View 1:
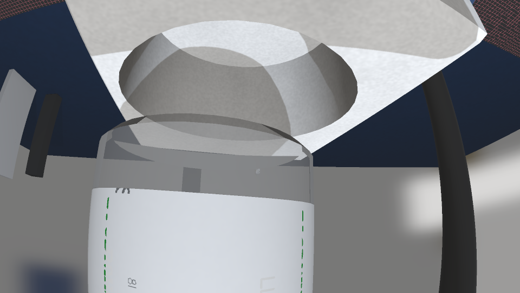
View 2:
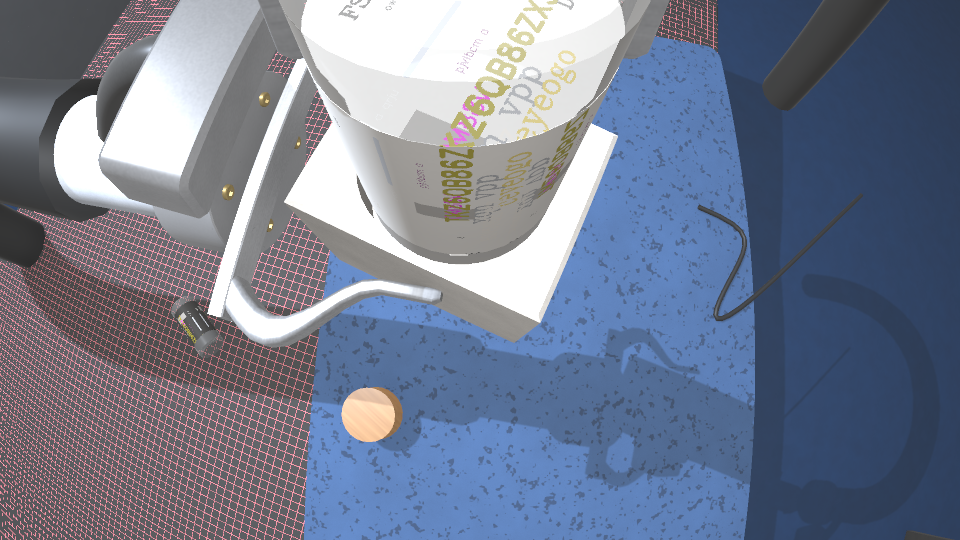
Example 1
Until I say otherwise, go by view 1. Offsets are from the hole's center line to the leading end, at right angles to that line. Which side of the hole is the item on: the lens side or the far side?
the far side

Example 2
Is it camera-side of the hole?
No.

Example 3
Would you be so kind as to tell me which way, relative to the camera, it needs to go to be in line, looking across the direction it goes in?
Toward the camera

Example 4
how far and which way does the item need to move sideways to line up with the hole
5.4 mm right

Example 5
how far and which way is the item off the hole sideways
5.4 mm left

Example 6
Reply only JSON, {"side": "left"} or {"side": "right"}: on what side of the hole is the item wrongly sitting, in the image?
{"side": "left"}
